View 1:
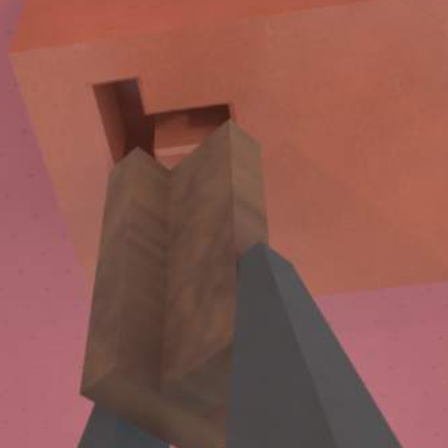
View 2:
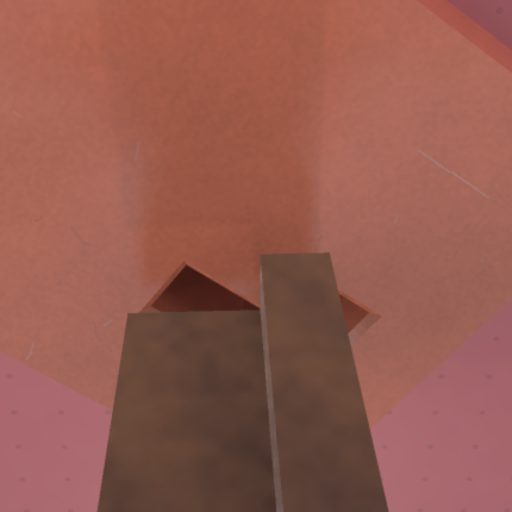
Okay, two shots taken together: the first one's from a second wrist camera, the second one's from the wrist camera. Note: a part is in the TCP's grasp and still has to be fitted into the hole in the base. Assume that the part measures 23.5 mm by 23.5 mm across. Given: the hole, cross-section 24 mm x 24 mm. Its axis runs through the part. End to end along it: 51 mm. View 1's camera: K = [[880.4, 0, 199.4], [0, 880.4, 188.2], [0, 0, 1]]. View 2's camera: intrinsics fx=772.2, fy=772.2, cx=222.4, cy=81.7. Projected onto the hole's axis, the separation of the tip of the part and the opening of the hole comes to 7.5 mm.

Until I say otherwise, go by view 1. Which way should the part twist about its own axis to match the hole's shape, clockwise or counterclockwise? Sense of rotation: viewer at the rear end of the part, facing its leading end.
Clockwise
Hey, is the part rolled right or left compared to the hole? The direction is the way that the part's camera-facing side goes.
Left
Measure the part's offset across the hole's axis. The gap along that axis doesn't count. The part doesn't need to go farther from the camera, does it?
No, it doesn't.
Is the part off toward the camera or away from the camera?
away from the camera
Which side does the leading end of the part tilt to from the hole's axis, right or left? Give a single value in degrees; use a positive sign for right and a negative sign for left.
0
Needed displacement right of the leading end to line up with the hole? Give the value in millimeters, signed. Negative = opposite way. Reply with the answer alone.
-6
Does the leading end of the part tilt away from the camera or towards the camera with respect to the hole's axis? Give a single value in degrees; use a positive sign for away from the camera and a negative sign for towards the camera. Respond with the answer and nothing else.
0
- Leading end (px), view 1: [199, 169]
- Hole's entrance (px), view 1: [168, 133]
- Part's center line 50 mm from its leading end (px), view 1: [199, 387]
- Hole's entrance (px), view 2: [242, 333]
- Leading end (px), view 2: [228, 336]
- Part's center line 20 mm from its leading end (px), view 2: [231, 481]
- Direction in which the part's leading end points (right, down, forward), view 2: [-0.01, -0.39, 0.92]
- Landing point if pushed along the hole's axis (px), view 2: [227, 295]
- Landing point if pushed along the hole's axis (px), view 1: [199, 145]
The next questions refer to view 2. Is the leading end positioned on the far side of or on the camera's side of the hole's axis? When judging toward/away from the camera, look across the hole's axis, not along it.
Camera's side
